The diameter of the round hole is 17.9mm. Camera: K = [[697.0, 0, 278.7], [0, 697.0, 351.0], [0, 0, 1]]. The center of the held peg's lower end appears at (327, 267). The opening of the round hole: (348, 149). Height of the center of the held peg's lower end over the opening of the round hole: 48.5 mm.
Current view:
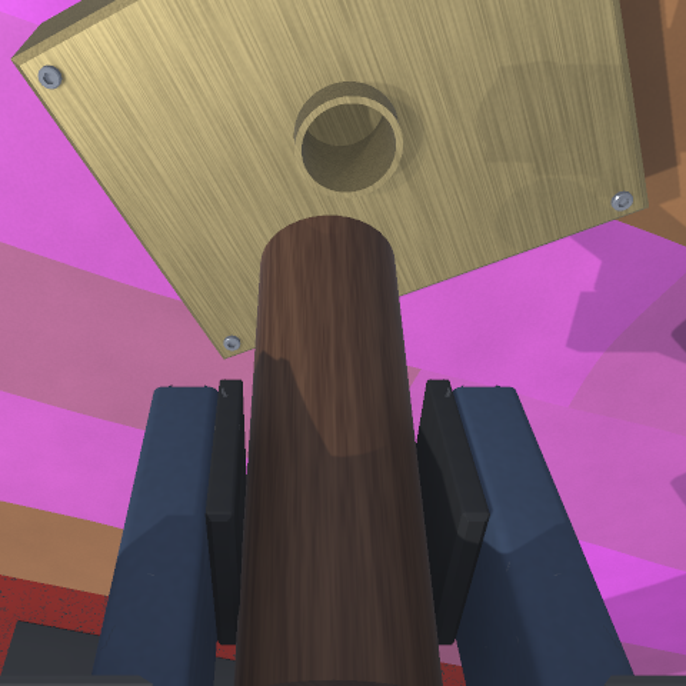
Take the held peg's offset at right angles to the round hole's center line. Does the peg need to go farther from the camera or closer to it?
Farther from the camera, by 7.4 mm.
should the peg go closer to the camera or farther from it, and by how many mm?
farther from the camera, 7.4 mm
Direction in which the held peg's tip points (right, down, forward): [0.03, -0.77, 0.63]
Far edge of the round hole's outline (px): (352, 191)
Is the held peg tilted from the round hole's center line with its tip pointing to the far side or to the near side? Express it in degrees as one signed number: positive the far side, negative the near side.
-9
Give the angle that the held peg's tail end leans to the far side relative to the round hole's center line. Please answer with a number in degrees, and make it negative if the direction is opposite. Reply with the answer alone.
9
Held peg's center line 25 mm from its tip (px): (331, 429)
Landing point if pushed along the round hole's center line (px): (315, 116)
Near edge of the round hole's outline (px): (343, 103)
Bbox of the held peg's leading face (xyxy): [260, 215, 394, 312]
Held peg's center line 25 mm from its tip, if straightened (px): (337, 405)
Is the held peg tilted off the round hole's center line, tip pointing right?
Yes
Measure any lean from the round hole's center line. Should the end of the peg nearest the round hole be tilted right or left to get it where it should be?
left
